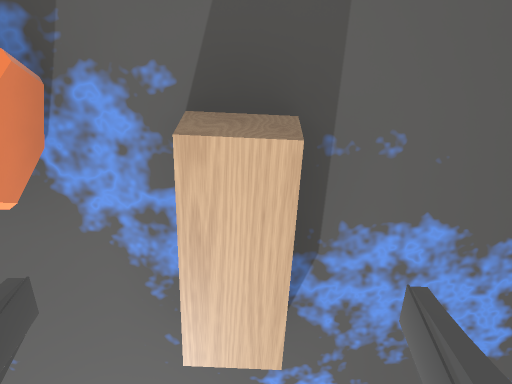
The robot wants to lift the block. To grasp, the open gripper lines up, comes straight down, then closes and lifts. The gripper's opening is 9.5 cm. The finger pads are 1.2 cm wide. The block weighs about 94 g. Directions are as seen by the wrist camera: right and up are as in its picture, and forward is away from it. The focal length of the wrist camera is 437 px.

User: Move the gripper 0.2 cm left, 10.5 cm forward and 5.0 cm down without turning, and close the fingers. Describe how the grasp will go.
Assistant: It's held firmly, and lifts cleanly.

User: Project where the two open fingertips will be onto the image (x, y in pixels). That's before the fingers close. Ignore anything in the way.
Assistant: (136, 345) and (327, 349)

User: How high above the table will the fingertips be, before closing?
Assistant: 1.8 cm
